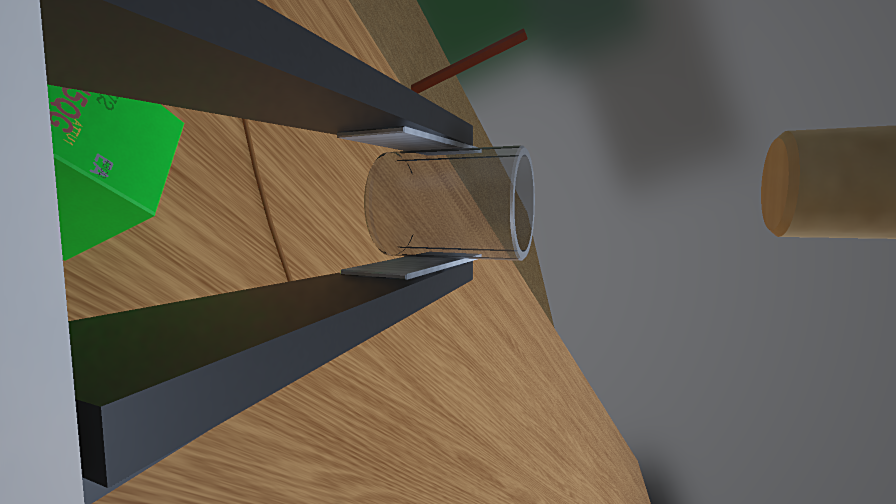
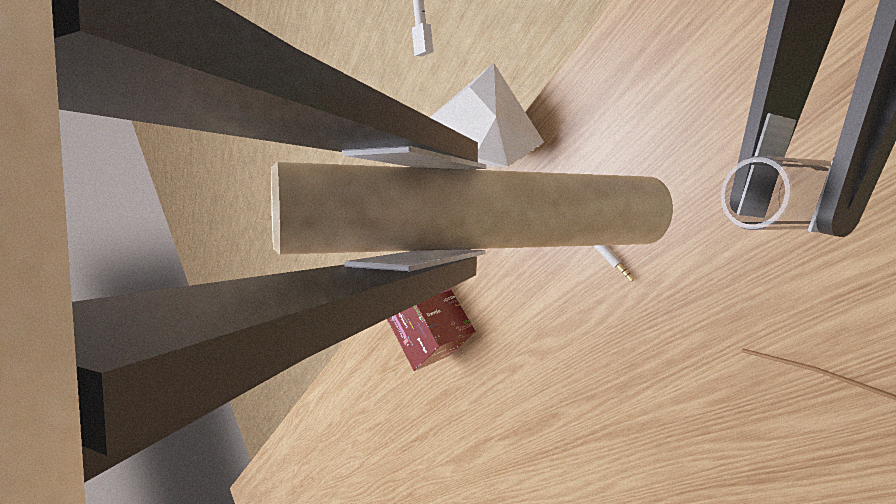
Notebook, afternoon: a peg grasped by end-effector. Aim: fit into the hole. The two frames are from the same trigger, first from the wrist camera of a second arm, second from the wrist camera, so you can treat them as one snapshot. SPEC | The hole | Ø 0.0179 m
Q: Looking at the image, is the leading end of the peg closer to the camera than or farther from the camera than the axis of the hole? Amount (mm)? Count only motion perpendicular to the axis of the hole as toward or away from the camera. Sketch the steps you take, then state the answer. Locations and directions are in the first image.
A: The first image: tip at (773, 184), hole at (524, 203)
The second image: tip at (648, 210), hole at (752, 193)
Let g be the gap along the axis, d the offset away from the first image's camera, and s the offset downward in the first image
s ≈ -2.8 mm
In the first image it looks 40.2 mm out along the axis: 0.98 g + 0.2 d = 40.2
In the second image it looks 5.0 mm across the axis (down is positive): 0.99 d - 0.13 s = 5.0
Solving: g = 40.1 mm, d = 4.7 mm
So: 4.7 mm farther

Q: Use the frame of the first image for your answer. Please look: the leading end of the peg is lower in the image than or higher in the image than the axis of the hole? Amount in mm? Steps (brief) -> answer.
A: Tip at (773, 184), hole at (524, 203)
Gap along the axis ≈ 40.1 mm
Pushed straight in, it lands at (529, 188)
Its miss has a component of 15.0 px up in the image
Scale that way ≈ 5.31 px/mm
Offset = 15.0 / 5.31 = 2.8 mm
So: 2.8 mm higher

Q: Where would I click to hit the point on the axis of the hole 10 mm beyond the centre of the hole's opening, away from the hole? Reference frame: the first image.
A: (580, 203)

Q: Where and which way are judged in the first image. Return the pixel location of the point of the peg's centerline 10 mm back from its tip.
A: (848, 183)

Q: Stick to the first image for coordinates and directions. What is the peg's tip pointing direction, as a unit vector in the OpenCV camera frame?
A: [-0.94, -0.03, 0.35]

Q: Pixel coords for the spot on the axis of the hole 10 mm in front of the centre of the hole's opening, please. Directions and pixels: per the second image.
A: (728, 192)

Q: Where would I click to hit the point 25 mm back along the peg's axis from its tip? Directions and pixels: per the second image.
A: (566, 210)

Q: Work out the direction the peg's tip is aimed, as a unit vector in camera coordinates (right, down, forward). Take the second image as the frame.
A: [0.93, -0.03, 0.36]

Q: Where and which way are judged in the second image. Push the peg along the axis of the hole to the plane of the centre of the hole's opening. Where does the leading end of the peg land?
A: (758, 211)
